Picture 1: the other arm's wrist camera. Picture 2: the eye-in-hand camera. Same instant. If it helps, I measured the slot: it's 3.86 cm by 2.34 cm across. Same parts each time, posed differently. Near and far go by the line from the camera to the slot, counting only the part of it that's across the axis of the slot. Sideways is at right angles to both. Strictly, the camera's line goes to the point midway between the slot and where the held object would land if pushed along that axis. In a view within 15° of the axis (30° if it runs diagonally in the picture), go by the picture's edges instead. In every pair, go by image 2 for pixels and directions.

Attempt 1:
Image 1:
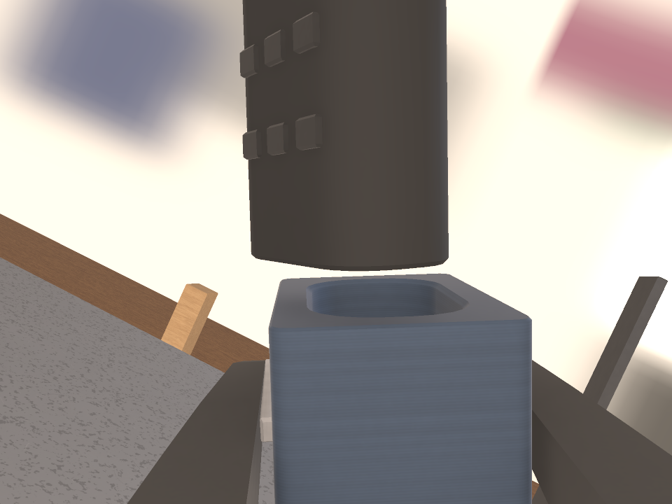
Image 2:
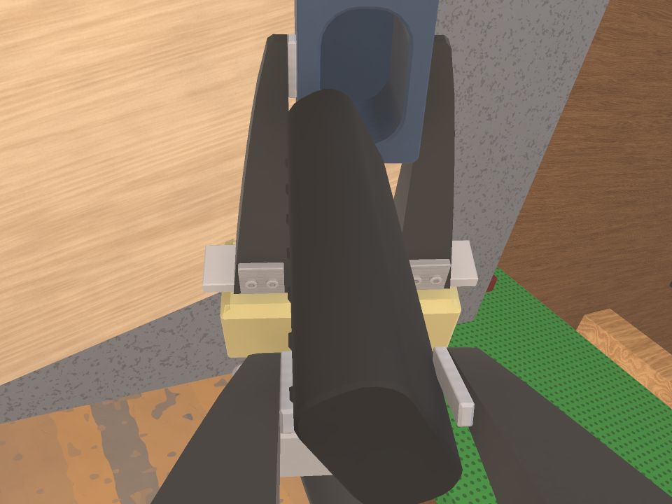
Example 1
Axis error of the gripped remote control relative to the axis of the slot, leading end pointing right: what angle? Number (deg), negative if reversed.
0
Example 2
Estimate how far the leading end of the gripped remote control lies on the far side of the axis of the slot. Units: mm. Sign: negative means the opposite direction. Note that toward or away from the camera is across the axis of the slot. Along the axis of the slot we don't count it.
13
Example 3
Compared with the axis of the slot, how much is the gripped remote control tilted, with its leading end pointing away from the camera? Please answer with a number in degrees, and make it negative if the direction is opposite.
1
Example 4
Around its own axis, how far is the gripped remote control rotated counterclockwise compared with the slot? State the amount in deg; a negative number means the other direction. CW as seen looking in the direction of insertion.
28
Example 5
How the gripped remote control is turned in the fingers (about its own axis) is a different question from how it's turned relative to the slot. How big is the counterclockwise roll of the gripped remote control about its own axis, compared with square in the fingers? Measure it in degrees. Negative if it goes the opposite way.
28

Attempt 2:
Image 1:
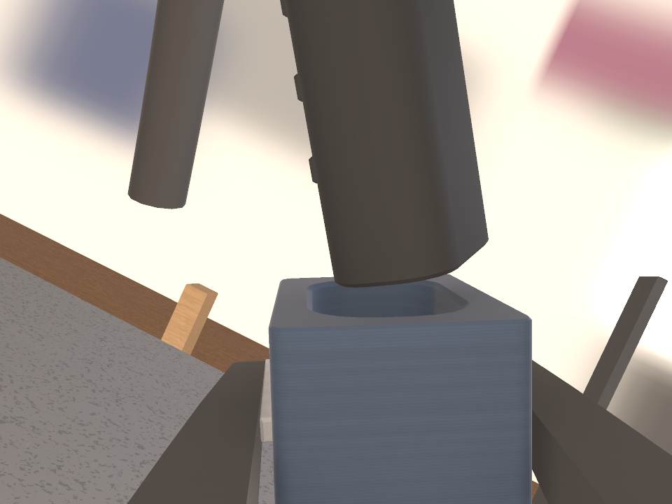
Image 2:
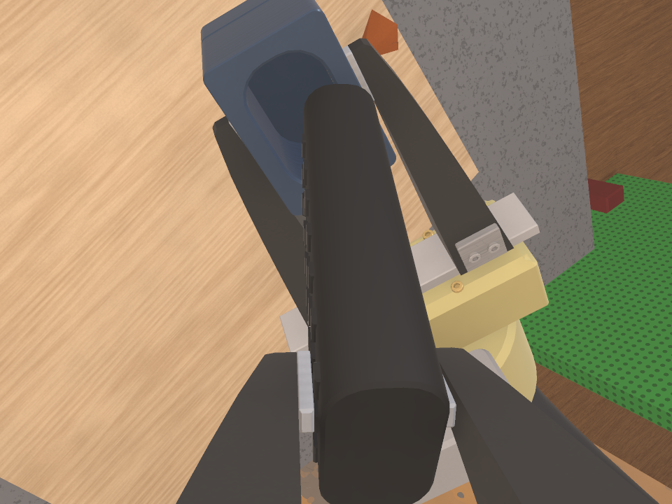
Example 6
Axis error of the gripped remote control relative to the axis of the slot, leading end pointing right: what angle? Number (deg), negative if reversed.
8
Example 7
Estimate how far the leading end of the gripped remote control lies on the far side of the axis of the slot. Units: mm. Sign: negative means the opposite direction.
6
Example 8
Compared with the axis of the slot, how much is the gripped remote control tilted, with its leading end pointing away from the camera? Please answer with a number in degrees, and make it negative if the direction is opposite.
-2
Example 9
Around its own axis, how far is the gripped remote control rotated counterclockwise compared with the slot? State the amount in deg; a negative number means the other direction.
-28
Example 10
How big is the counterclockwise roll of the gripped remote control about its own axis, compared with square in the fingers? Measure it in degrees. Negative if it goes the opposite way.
0
